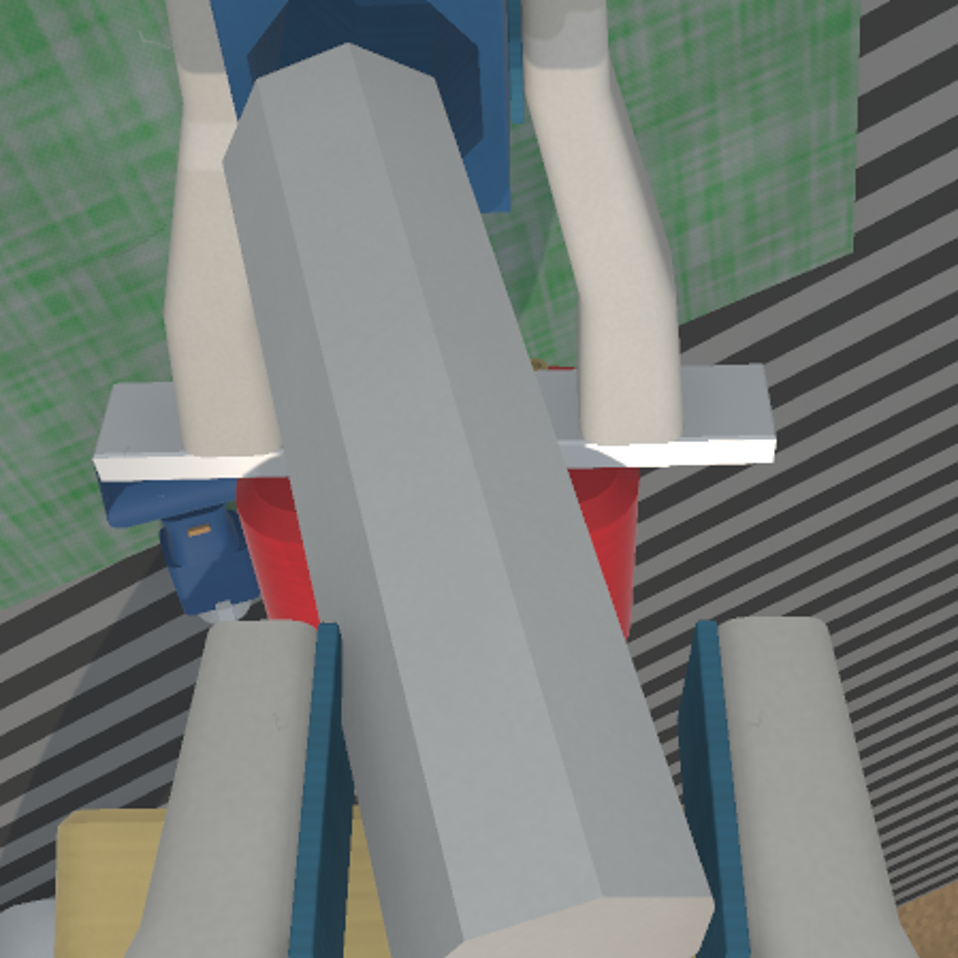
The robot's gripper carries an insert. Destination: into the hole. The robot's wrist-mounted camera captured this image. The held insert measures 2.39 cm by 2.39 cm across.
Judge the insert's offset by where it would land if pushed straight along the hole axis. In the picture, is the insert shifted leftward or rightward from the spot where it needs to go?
It's shifted leftward.

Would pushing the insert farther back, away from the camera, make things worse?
Yes

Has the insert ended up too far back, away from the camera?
Yes

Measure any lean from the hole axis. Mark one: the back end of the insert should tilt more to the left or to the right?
left

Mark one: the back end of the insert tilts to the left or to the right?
right
